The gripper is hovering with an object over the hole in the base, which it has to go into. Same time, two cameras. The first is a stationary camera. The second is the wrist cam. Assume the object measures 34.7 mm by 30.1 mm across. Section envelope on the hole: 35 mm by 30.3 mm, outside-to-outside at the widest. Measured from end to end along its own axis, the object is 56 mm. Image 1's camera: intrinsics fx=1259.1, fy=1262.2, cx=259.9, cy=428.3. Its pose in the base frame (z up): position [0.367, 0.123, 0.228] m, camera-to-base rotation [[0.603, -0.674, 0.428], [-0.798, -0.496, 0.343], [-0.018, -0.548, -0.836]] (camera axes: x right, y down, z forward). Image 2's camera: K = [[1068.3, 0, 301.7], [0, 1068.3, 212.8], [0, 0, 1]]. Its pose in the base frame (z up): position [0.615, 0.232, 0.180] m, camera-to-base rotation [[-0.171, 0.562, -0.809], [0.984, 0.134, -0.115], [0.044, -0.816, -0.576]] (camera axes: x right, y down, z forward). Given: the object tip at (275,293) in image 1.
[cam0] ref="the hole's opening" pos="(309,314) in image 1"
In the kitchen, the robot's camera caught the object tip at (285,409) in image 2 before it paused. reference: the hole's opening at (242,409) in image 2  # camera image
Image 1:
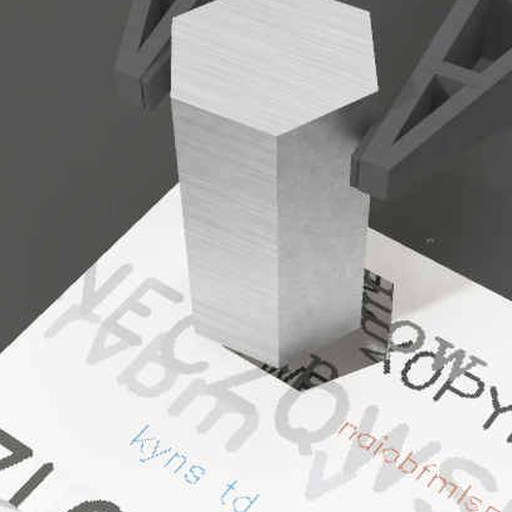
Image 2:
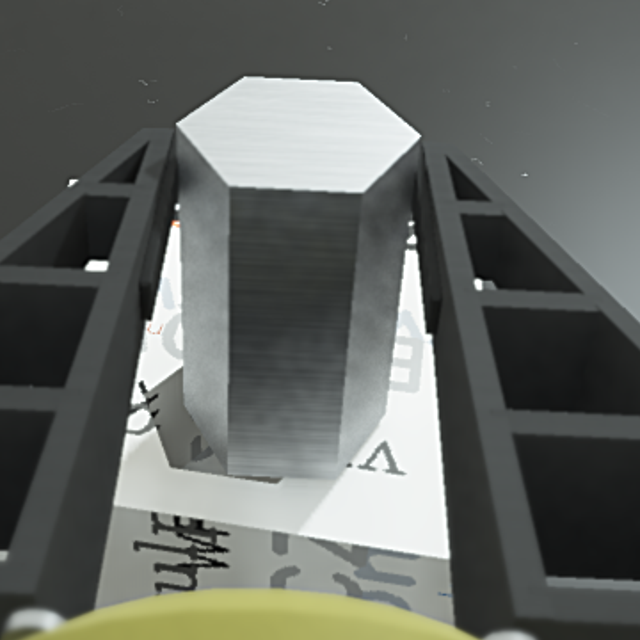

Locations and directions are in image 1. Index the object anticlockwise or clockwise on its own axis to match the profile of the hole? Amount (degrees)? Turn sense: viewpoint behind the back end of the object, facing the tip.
8 degrees clockwise
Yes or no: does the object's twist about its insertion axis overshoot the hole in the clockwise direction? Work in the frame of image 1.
No
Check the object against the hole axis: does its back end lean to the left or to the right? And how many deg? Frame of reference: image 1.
0 degrees
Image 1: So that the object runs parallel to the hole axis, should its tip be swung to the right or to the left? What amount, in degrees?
0 degrees
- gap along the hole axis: 1 mm
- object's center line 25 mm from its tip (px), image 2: (290,296)
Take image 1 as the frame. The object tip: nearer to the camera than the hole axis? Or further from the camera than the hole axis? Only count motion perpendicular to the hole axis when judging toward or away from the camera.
further
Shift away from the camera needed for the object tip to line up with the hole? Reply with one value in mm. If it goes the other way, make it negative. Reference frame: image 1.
-4
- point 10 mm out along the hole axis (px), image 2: (242,366)
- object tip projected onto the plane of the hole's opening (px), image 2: (284,414)
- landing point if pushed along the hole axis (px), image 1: (275,297)
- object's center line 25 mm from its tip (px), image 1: (274,198)
